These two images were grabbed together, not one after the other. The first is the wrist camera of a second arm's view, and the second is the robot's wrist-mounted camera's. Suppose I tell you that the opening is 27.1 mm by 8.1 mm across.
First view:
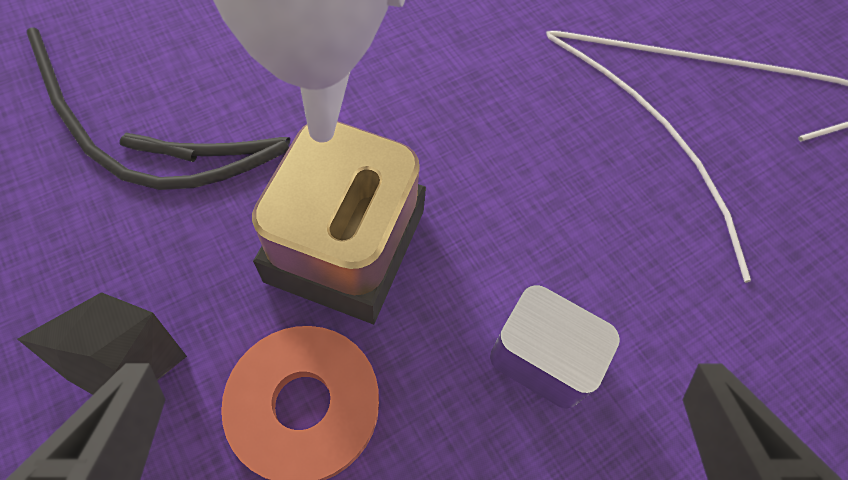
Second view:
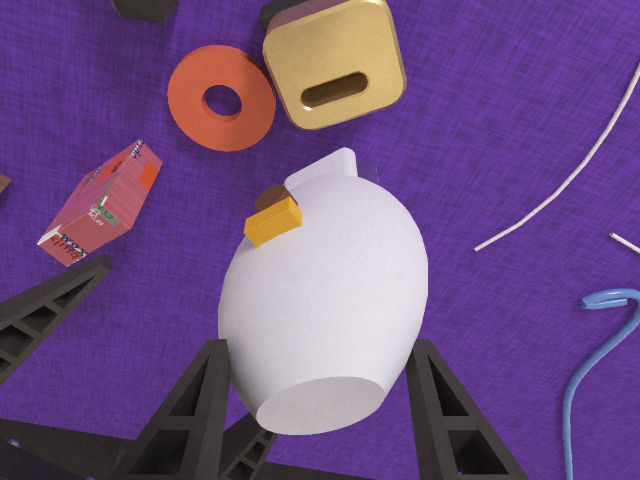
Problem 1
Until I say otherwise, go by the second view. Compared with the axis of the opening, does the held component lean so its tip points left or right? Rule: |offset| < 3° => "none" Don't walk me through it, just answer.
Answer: none
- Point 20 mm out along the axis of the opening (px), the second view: [335, 113]
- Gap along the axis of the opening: 54.9 mm
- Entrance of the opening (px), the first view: [355, 202]
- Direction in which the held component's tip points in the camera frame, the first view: [-0.05, 0.45, 0.89]
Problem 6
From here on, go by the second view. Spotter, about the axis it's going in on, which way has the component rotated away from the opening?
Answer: Counterclockwise
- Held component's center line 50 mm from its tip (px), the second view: [318, 285]
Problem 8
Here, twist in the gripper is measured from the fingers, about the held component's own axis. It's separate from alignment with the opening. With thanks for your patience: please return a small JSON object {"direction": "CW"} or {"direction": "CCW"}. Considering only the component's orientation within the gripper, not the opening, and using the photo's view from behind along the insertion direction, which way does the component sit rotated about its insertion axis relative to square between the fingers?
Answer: {"direction": "CCW"}
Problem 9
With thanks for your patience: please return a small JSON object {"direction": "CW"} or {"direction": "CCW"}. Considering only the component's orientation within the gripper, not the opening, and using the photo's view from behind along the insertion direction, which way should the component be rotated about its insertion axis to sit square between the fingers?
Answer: {"direction": "CW"}
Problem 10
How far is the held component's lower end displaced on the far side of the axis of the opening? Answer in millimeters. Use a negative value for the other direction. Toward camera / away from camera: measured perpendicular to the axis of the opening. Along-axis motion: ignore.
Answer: +1.4
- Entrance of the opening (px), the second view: [333, 91]
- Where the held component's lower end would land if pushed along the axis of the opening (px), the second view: [318, 95]
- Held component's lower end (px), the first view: [330, 101]
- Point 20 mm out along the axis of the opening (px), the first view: [351, 166]
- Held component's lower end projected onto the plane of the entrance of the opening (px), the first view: [346, 217]
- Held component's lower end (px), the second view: [318, 168]
